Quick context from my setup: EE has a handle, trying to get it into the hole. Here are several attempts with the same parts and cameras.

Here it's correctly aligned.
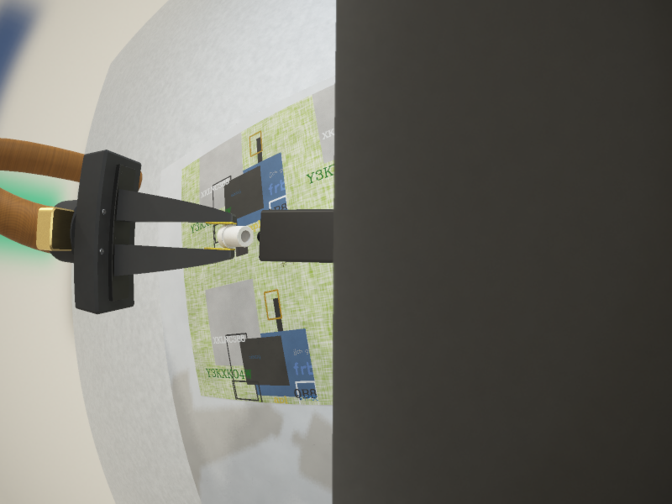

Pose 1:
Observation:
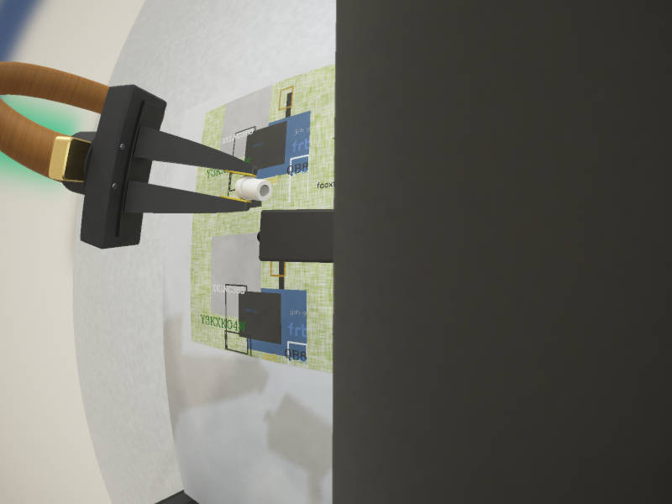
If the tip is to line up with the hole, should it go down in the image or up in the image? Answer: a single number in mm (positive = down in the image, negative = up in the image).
-30.9
